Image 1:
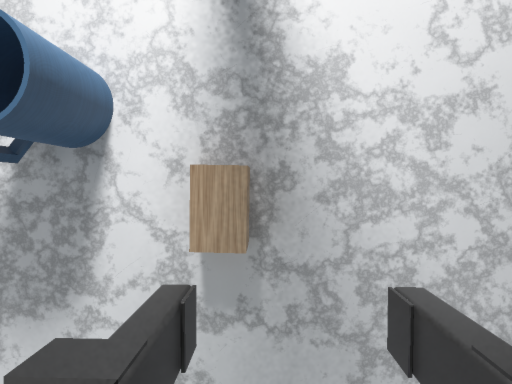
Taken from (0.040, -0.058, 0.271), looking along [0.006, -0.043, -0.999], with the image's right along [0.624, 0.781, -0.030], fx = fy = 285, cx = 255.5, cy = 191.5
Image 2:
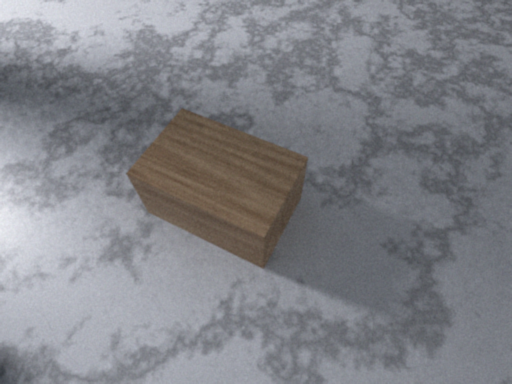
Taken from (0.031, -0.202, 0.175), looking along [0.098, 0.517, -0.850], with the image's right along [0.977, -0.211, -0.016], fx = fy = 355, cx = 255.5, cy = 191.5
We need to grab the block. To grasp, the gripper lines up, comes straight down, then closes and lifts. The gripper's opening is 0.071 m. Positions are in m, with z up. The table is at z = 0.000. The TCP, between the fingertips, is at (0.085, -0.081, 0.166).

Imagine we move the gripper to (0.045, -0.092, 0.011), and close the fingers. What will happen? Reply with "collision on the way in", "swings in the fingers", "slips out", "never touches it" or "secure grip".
collision on the way in

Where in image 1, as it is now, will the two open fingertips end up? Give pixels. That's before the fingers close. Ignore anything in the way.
(200, 210) and (277, 210)

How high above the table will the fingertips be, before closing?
0.011 m

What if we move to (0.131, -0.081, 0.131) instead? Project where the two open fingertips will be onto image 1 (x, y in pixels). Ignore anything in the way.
(270, 355) and (415, 357)

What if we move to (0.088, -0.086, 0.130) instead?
(210, 292) and (353, 294)

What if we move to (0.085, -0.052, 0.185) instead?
(256, 286) and (494, 289)

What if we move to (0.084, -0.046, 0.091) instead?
(267, 225) and (380, 226)
